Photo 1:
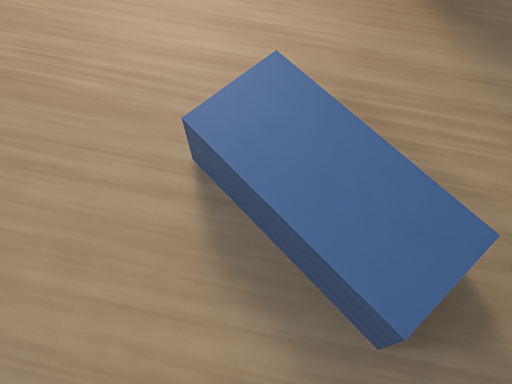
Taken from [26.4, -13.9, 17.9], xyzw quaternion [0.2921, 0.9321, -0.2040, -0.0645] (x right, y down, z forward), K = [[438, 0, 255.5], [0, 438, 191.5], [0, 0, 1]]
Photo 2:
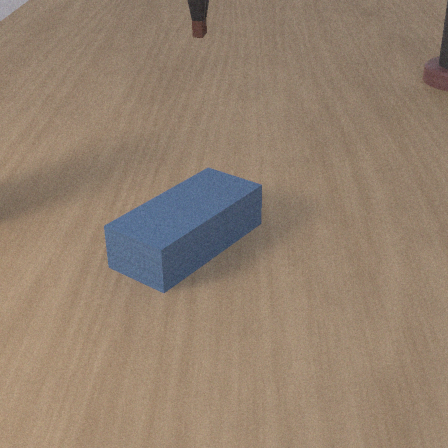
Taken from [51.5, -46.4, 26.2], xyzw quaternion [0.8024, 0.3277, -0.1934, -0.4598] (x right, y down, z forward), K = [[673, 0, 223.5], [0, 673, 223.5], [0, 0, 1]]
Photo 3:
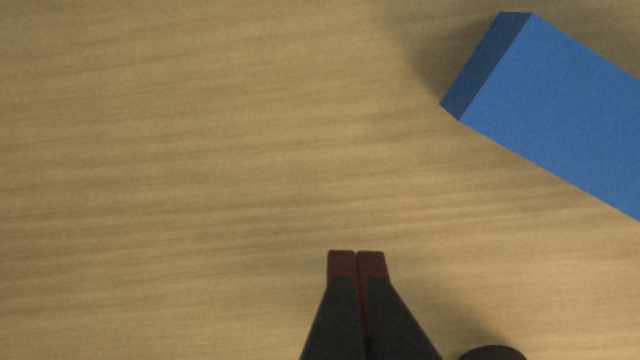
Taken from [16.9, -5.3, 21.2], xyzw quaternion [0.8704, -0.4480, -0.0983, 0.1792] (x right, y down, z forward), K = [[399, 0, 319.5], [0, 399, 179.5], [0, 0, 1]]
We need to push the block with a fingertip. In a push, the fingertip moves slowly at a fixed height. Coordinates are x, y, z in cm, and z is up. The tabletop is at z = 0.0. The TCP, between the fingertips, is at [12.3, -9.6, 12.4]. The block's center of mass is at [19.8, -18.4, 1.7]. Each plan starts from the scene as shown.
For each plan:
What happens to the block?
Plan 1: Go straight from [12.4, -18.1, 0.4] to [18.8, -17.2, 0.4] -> It slides, and turns clockwise by about 15° (seen from above).
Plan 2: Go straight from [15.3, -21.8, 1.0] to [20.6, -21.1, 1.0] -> It slides, and turns counterclockwise by about 30° (seen from above).
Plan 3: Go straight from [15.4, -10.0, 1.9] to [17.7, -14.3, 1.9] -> It slides along with almost no turn.
